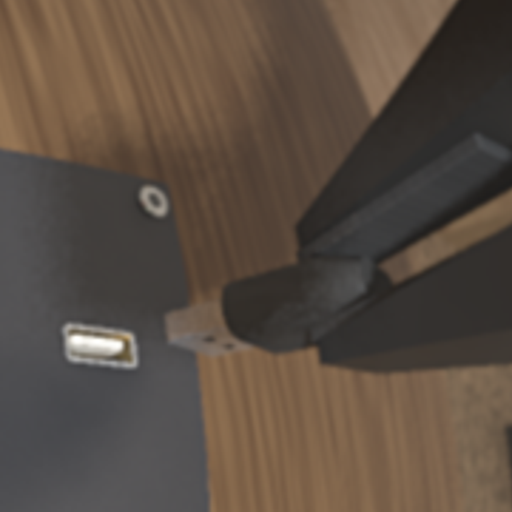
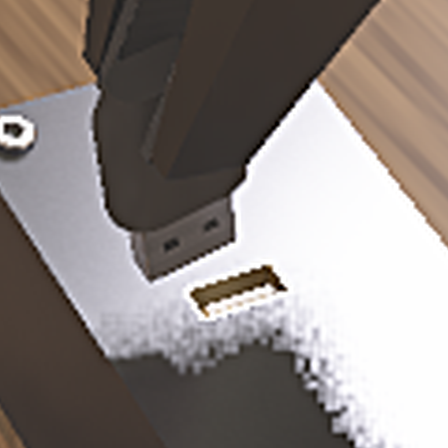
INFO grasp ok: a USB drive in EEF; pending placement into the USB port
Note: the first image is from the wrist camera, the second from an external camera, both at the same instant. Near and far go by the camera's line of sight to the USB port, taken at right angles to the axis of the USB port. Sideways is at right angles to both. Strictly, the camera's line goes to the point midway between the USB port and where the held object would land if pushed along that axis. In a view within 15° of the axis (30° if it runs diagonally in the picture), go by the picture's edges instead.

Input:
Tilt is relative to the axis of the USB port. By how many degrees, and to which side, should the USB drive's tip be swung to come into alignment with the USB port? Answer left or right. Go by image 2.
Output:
12 degrees, left
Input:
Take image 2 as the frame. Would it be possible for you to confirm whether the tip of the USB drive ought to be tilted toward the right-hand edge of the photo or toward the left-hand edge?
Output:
It ought to be tilted toward the left-hand edge.
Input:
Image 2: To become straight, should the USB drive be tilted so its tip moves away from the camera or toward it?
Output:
It should be tilted so its tip moves toward the camera.
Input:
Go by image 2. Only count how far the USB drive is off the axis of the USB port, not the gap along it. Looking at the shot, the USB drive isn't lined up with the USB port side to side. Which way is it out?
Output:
Left
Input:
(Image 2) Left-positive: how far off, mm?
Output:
7.5 mm
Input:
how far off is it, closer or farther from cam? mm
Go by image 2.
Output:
closer, 6.0 mm
